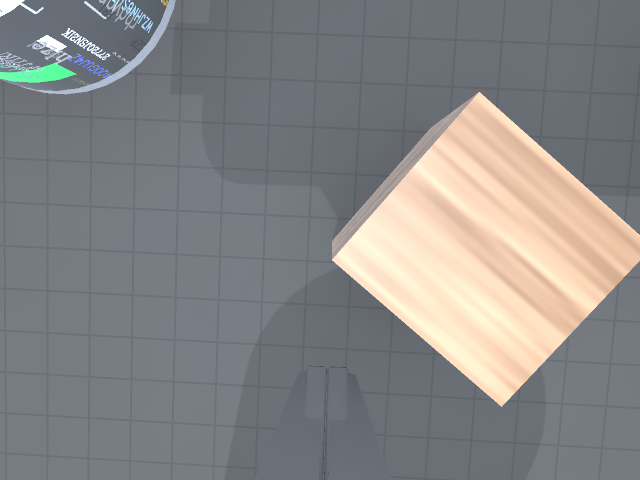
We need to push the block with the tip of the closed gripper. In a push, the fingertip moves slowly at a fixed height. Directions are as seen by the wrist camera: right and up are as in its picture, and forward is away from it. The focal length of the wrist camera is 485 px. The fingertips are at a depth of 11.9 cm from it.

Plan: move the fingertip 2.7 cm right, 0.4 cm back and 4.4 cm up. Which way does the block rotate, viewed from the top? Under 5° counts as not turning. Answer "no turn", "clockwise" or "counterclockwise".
clockwise

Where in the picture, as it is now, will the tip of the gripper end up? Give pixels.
[441, 193]

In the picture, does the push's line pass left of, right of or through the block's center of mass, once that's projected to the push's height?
Left of it

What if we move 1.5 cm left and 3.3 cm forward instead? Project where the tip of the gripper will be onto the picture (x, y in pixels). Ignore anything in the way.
[276, 346]
